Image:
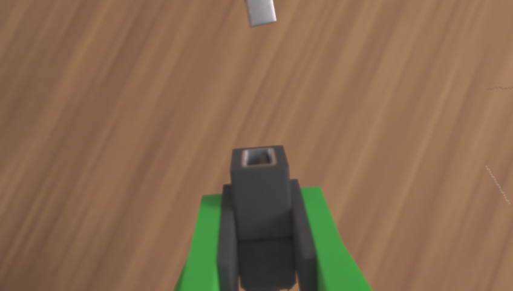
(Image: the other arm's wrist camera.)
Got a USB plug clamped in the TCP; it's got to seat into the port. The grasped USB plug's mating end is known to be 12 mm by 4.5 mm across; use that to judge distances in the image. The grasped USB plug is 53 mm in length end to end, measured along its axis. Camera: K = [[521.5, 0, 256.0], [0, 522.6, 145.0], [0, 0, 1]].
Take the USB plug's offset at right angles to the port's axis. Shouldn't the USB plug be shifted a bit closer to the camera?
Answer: Yes
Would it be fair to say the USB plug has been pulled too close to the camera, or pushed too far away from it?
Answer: pushed
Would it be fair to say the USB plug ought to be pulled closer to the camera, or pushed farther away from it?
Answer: pulled
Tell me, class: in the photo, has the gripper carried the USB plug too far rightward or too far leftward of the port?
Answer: It has carried it too far rightward.
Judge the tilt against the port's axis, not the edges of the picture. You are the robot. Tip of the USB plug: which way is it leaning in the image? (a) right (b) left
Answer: a
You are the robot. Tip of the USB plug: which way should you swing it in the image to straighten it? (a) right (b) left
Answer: b
